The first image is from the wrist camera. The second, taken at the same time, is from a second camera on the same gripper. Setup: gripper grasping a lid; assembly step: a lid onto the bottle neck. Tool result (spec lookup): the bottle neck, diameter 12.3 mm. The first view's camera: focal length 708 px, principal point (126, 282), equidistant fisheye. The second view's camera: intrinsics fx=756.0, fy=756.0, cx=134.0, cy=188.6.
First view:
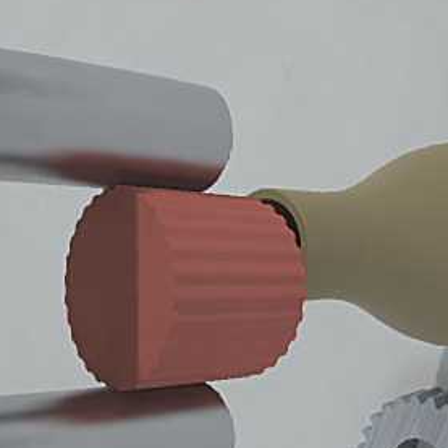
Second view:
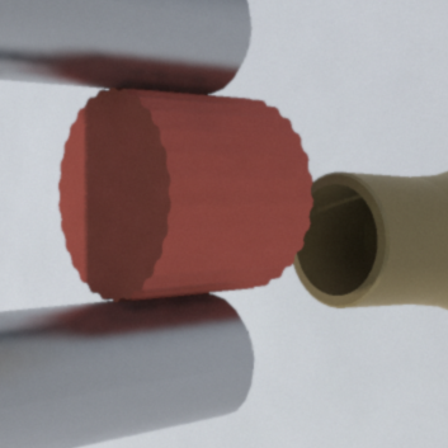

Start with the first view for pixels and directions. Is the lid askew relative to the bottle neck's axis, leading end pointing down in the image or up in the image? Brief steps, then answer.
Leading end at (239, 286)
10 mm back along its center line: (153, 287)
If it were straight, that would be at (157, 292)
The difference has a component of 5.0 px up in the image
At about 11.74 px/mm, that's 5.0 / 11.74 = 0.4 mm
Its rear end leans asin(0.4 / 10) = 2° that way, so its leading end points down in the image
So: down
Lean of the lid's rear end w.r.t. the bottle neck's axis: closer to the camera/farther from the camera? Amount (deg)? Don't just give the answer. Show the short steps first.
Leading end at (239, 286)
10 mm back along its center line: (153, 287)
If it were straight, that would be at (157, 292)
The difference has a component of 3.7 px farther from the camera
At about 7.3 px/mm, that's 3.7 / 7.3 = 0.5 mm
Its rear end leans asin(0.5 / 10) = 3° that way, so its leading end points closer to the camera
So: 3° farther
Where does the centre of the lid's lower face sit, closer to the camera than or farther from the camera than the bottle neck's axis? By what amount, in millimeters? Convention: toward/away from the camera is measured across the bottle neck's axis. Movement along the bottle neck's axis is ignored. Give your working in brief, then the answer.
The first view: leading end at (239, 286), bottle neck at (264, 246)
The second view: leading end at (242, 193), bottle neck at (333, 239)
Let g be the gap along the axis, d the offset away from the first view's camera, and s the offset downward in the first view
s ≈ 3.9 mm
In the first view it looks 2.4 mm out along the axis: 0.68 g + 0.74 d - 0.03 s = 2.4
In the second view it looks 7.9 mm out along the axis: 0.7 g - 0.71 d - 0.03 s = 7.9
Solving: g = 7.7 mm, d = -3.7 mm
So: 3.7 mm closer
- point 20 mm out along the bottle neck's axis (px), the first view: (108, 249)
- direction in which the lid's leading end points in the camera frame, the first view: [0.84, 0.00, 0.55]
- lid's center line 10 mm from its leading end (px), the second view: (150, 194)
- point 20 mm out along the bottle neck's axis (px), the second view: (144, 238)
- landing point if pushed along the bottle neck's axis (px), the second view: (306, 196)
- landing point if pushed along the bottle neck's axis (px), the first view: (292, 283)
